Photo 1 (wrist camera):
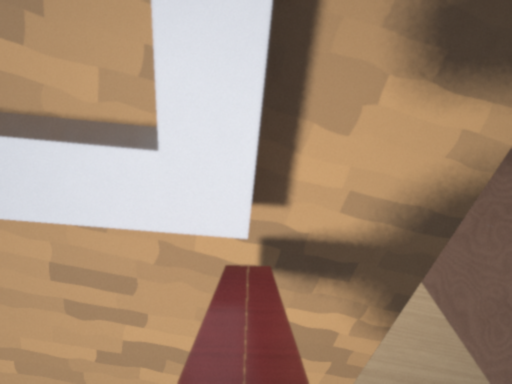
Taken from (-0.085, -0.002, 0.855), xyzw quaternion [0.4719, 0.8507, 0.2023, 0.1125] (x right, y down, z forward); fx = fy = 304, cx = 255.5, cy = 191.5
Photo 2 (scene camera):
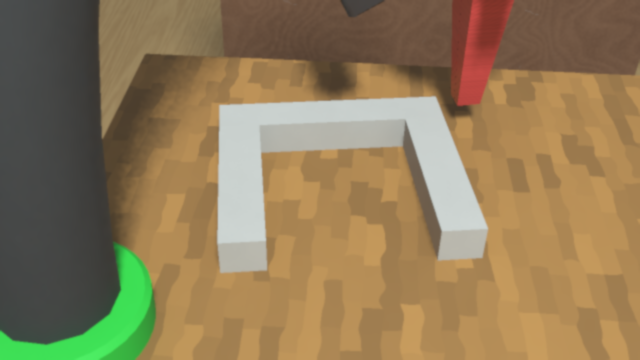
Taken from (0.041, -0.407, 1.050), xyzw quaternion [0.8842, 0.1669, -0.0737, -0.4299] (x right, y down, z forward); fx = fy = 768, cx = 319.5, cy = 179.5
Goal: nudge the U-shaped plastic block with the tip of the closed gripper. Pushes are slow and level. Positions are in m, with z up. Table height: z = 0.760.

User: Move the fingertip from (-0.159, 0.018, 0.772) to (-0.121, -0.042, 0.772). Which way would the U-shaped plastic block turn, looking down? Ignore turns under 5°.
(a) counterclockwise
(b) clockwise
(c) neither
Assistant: a
